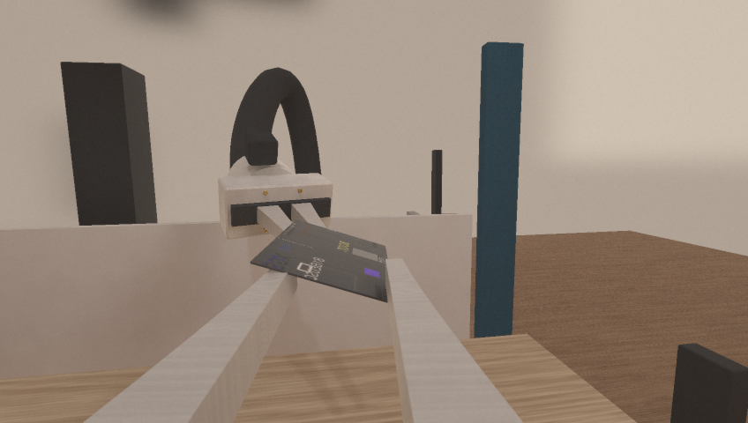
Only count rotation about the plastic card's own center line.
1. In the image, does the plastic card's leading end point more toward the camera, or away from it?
away
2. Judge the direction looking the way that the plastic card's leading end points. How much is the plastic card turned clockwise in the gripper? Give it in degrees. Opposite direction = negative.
+18
